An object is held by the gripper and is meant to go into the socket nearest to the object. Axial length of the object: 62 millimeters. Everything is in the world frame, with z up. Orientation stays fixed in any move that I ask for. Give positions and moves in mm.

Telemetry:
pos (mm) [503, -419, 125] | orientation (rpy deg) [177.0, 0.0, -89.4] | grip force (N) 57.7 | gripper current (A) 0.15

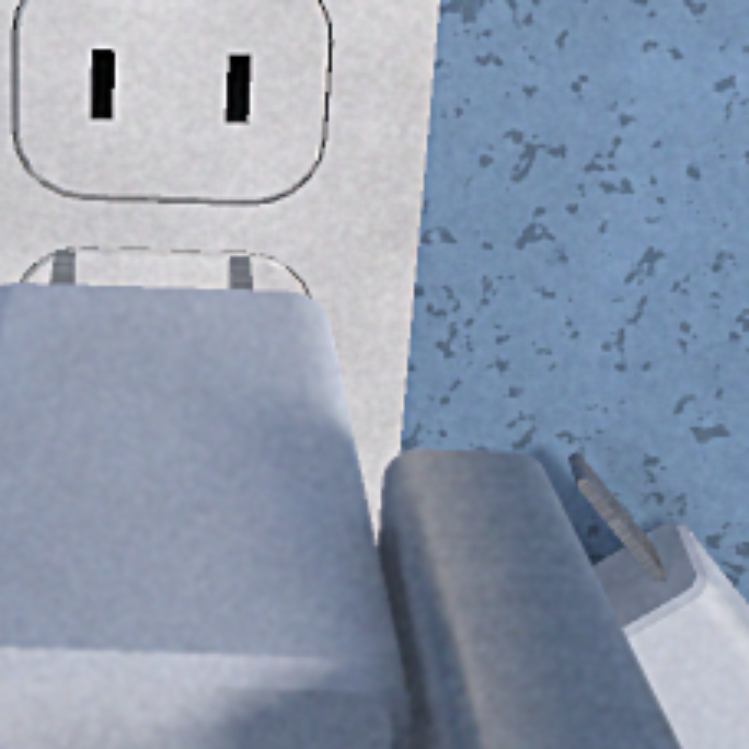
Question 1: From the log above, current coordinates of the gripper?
[503, -419, 125]

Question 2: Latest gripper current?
0.15 A
